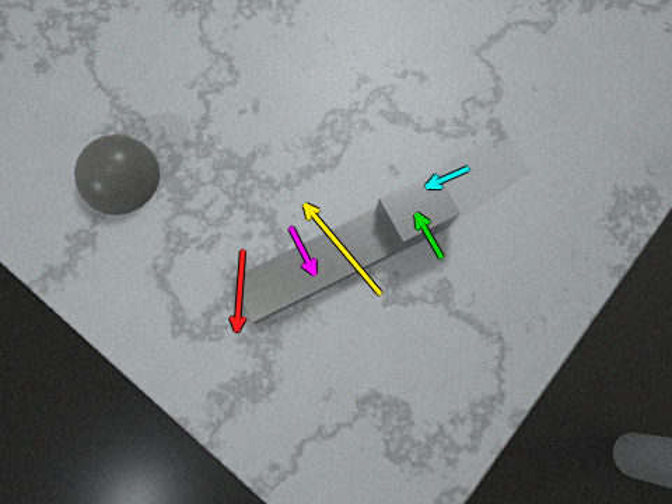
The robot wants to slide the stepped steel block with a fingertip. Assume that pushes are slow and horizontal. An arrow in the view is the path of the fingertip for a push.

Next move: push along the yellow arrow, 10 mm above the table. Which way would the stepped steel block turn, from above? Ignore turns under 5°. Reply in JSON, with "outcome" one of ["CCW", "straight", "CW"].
{"outcome": "CW"}
